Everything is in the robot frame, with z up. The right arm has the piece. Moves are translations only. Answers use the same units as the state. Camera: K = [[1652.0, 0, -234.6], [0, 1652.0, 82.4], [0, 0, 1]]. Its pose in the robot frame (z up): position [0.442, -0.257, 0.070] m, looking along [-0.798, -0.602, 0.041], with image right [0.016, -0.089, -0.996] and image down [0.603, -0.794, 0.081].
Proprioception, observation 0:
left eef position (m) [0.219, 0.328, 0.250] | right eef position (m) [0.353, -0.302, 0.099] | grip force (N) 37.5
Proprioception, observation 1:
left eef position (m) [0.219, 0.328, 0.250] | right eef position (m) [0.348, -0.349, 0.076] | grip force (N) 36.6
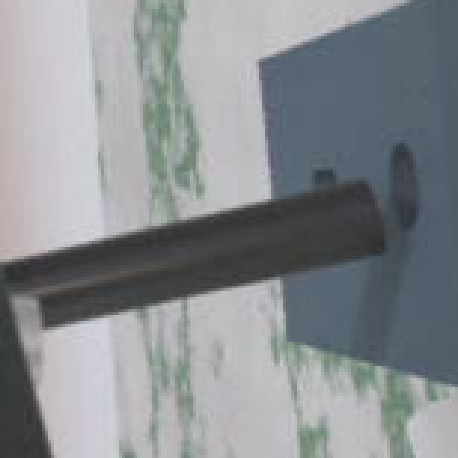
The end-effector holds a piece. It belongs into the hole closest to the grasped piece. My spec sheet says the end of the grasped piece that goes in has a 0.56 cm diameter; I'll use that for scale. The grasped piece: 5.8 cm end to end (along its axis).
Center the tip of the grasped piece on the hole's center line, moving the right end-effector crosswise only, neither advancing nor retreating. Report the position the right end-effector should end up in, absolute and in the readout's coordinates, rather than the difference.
[0.348, -0.346, 0.076]
